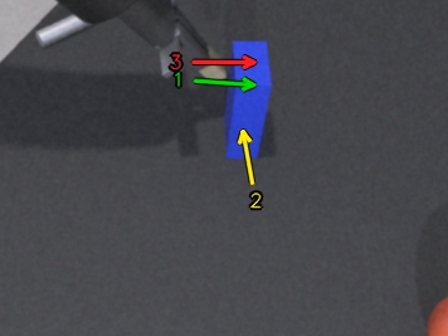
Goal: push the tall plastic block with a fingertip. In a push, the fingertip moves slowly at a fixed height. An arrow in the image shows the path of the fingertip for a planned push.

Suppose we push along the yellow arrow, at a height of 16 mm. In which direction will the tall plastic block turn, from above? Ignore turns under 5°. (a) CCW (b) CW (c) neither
c
